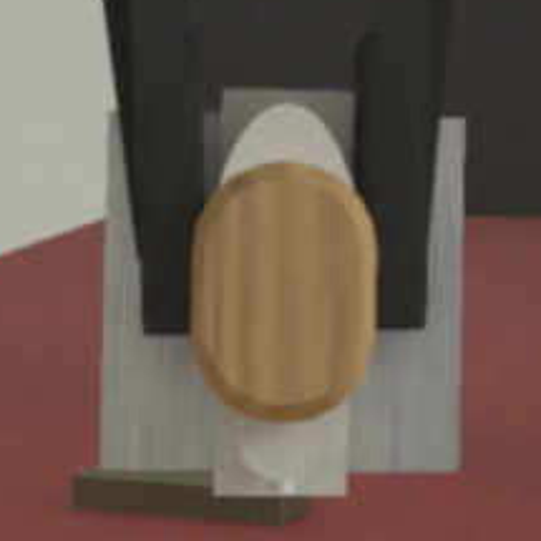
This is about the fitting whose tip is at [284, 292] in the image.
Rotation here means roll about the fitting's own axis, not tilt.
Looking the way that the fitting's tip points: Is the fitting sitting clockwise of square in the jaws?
no
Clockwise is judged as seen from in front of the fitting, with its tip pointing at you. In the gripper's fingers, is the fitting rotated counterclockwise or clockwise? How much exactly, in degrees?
2° clockwise
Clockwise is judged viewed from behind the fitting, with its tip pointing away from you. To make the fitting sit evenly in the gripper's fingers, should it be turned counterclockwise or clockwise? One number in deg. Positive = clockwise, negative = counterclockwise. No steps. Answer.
2
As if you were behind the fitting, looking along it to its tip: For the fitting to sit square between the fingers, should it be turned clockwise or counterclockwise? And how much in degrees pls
2° clockwise
